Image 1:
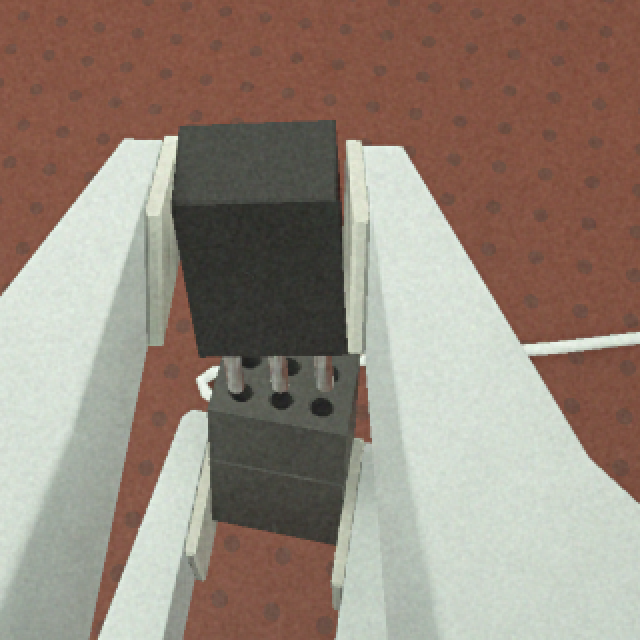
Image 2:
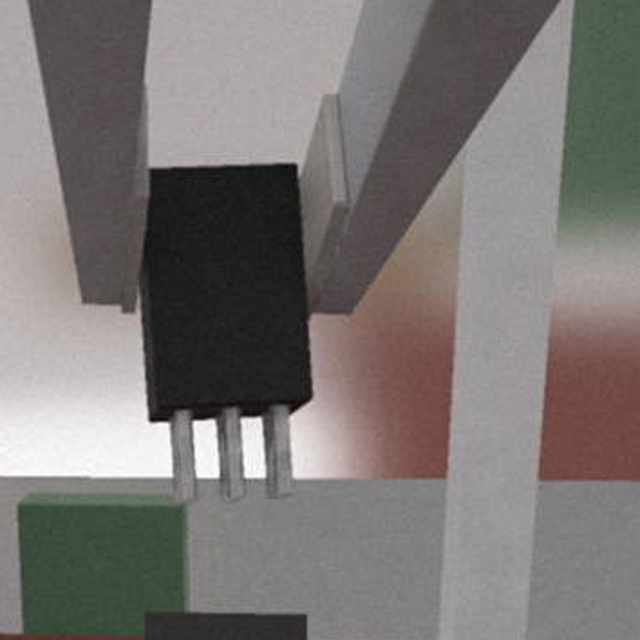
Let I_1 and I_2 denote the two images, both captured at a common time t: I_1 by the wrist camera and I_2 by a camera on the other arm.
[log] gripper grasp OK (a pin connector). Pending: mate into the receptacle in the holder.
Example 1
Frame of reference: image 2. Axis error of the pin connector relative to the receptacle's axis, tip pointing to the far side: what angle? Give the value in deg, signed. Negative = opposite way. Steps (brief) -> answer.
Tip at (233, 499)
30 mm back along its center line: (214, 220)
If it were straight, that would be at (237, 223)
The difference has a component of 4.1 px to the near side
At about 3.19 px/mm, that's 4.1 / 3.19 = 1.3 mm
Its rear end leans asin(1.3 / 30) = 2° that way, so its tip points to the far side
Answer: +2

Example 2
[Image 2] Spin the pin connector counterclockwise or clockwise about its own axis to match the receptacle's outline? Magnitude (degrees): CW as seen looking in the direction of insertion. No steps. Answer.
clockwise, 10°

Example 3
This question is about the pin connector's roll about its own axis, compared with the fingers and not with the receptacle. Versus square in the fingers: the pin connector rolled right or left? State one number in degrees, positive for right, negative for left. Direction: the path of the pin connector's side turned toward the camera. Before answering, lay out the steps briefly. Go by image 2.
Across its tip, its midline runs from (179, 502) to (286, 496)
Square in the fingers, that would run from (179, 502) to (286, 496)
So it's rolled about 0°
Answer: 0

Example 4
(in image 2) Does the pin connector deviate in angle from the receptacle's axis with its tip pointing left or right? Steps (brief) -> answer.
Tip at (233, 499)
30 mm back along its center line: (214, 220)
If it were straight, that would be at (237, 223)
The difference has a component of 22.3 px left
At about 9.31 px/mm, that's 22.3 / 9.31 = 2.4 mm
Its rear end leans asin(2.4 / 30) = 5° that way, so its tip points right
Answer: right

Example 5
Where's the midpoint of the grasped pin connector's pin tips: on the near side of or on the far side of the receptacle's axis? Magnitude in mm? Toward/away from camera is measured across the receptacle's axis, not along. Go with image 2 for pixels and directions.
near side, 7.0 mm
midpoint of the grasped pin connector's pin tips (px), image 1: (281, 366)
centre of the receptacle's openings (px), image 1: (285, 381)
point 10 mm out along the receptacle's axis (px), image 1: (286, 330)
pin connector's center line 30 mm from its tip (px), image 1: (258, 187)
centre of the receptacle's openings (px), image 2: (226, 613)
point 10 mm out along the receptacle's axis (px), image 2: (228, 524)
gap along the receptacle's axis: 12.1 mm
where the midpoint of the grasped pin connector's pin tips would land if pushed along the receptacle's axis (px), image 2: (231, 612)
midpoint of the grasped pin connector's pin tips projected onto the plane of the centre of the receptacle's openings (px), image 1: (280, 429)

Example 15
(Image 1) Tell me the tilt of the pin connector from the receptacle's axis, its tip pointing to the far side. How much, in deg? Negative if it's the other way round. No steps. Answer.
+2

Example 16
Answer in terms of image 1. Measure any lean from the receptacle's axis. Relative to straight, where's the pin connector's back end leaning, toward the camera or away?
It's leaning toward the camera.
